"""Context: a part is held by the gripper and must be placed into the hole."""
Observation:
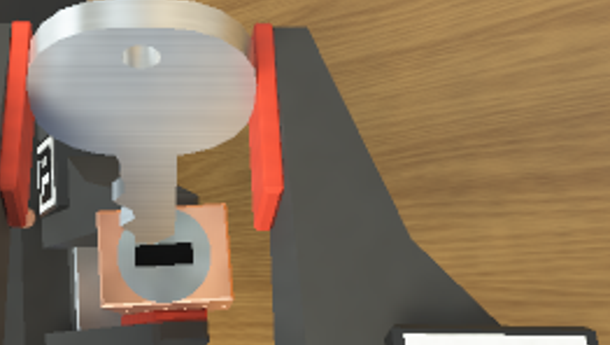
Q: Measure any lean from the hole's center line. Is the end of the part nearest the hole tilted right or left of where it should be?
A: left
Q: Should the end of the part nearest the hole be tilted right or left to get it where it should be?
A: right
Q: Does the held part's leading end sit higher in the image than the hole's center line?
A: Yes
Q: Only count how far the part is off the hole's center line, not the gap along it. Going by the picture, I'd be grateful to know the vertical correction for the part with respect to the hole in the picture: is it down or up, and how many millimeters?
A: Down, 1.6 mm
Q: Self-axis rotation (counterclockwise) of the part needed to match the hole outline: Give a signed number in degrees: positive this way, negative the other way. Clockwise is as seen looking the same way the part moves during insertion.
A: 3
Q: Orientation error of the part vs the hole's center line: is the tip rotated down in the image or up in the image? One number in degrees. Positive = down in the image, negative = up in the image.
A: 21
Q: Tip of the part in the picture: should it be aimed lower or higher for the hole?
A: higher
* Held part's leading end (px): (144, 235)
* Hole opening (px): (163, 254)
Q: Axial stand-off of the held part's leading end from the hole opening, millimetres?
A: Hard to tell when looking along the axis: roughly 10 to 26 mm. A side view would help.
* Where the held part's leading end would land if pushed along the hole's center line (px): (150, 243)
